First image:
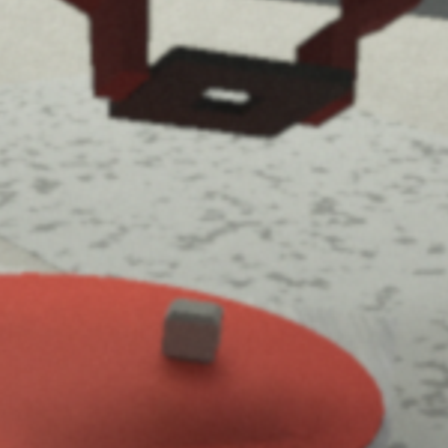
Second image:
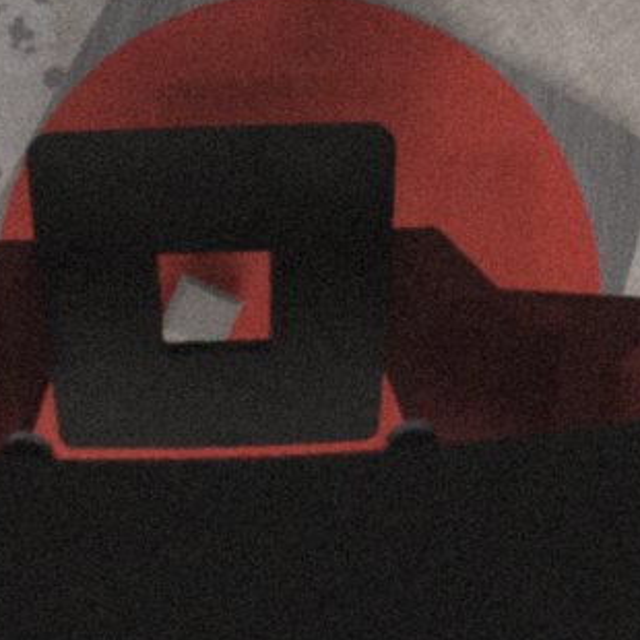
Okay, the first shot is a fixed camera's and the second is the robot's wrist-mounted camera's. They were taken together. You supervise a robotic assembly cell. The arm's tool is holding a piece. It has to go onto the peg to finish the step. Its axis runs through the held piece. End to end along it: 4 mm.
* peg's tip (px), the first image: (195, 306)
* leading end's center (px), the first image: (227, 103)
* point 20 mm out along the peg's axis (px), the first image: (202, 237)
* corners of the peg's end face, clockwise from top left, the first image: (178, 298), (217, 303), (212, 315), (172, 310)
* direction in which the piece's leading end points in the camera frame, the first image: [-0.02, 0.99, -0.16]
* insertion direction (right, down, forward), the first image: [-0.08, 0.93, 0.37]
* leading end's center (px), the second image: (215, 292)
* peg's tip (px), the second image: (201, 316)
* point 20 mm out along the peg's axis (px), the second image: (210, 308)
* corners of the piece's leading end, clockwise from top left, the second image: (30, 132), (390, 120), (373, 425), (64, 434)
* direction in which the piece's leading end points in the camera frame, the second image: [0.02, -0.29, 0.96]
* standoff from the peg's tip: 56.8 mm
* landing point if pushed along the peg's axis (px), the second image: (186, 320)
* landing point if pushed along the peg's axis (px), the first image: (205, 305)
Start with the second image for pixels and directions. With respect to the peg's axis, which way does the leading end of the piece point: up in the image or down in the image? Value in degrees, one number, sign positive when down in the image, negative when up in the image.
-31
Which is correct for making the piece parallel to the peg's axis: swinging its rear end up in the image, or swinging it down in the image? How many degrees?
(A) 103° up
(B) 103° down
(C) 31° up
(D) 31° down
C
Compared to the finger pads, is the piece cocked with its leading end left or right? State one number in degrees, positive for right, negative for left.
0
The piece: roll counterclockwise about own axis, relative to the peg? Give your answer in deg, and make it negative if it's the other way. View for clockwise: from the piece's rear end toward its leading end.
28
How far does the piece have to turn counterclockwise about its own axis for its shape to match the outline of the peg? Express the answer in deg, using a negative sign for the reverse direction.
-28
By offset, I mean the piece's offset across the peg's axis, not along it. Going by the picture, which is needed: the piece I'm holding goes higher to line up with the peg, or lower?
higher
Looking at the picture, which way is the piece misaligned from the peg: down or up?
Down
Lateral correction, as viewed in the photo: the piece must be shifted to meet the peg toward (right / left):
Right
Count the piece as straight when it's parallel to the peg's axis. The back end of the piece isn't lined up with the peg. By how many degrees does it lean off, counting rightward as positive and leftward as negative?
-5°
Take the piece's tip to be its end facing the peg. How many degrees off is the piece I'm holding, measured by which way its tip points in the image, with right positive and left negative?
5°
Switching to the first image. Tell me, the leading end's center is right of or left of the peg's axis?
right
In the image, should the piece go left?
Yes
